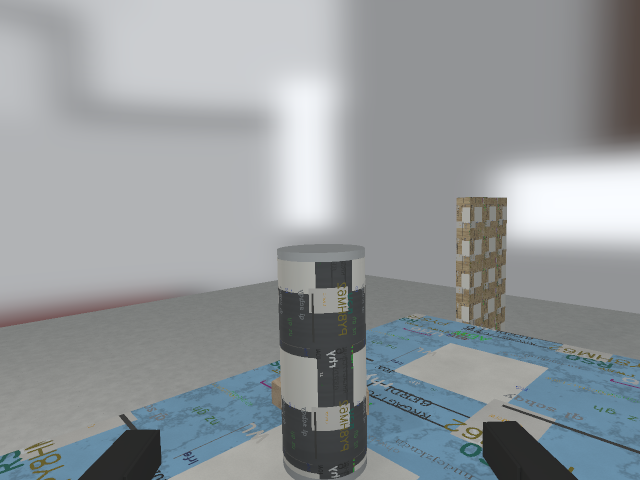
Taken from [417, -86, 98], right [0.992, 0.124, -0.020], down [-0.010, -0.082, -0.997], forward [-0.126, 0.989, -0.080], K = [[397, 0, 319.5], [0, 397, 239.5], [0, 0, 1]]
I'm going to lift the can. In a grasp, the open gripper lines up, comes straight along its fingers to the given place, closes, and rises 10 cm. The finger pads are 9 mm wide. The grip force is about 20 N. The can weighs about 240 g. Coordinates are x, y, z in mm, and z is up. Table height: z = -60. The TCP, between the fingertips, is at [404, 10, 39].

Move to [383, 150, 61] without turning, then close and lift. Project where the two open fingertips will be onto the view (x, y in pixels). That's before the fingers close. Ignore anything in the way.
[246, 270] and [382, 267]

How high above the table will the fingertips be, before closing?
121 mm

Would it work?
Yes.
